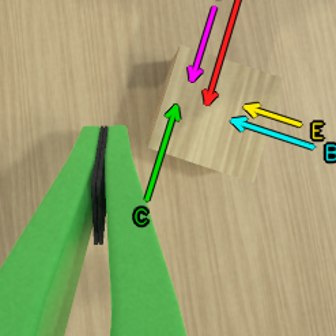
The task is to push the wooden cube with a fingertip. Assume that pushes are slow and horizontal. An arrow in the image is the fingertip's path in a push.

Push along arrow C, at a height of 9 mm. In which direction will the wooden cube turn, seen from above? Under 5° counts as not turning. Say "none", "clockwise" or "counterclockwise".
clockwise
